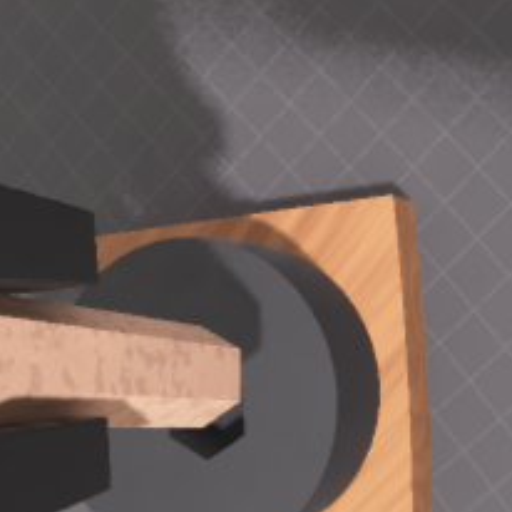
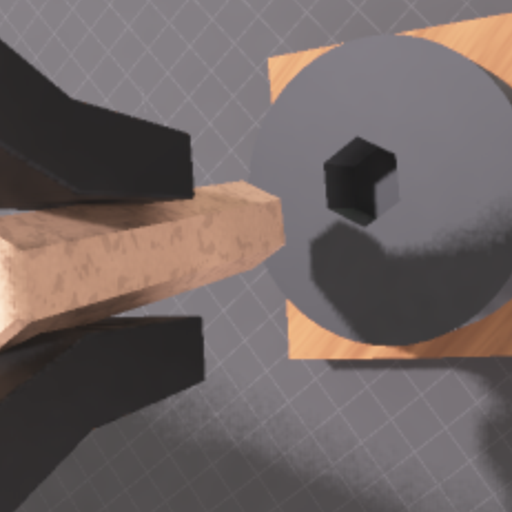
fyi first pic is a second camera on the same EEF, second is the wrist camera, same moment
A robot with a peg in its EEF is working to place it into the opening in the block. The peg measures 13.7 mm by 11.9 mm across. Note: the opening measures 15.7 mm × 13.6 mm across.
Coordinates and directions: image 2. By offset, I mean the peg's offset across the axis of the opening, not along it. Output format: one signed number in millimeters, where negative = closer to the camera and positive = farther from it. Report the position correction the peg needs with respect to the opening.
-10
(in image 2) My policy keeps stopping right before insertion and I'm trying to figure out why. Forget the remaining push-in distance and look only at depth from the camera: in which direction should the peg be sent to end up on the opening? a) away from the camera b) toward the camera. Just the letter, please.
b
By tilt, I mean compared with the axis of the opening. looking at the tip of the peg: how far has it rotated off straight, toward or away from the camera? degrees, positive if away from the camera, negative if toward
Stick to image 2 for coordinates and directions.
+4°
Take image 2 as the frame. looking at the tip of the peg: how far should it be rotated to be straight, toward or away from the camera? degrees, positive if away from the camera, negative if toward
-4°
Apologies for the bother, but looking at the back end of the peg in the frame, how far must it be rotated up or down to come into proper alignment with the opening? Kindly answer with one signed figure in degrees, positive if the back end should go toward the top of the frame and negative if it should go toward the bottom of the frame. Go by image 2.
+5°
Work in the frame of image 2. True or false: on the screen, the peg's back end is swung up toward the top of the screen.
False
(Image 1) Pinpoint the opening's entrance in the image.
[205, 411]
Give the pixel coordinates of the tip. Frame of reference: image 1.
[204, 377]
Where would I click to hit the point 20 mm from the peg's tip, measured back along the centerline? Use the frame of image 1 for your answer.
[122, 370]
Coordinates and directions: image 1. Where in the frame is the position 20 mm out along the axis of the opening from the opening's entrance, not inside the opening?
[143, 423]
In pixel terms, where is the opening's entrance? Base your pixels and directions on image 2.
[361, 181]
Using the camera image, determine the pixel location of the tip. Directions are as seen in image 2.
[250, 224]
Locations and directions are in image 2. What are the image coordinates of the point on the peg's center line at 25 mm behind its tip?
[171, 243]
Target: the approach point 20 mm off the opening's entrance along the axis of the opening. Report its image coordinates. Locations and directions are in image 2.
[312, 177]
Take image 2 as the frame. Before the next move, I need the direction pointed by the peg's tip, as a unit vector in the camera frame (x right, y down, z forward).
[0.62, -0.09, 0.78]
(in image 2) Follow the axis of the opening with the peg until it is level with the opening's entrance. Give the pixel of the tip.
[307, 223]
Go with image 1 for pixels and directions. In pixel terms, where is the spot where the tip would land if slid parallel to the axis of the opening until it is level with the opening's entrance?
[264, 368]
